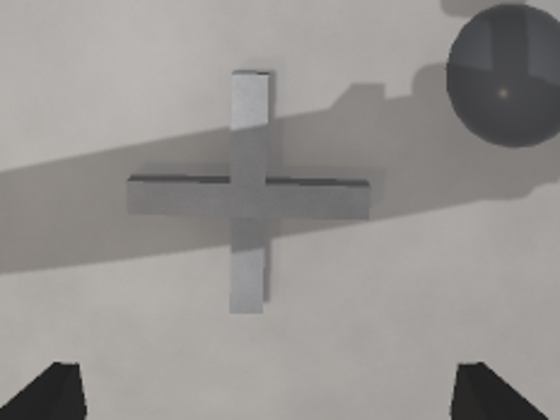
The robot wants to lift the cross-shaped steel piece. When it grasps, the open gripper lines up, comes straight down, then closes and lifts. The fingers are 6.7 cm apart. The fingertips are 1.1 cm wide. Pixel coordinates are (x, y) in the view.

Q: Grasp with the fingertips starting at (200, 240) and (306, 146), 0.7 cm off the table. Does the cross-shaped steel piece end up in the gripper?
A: Yes
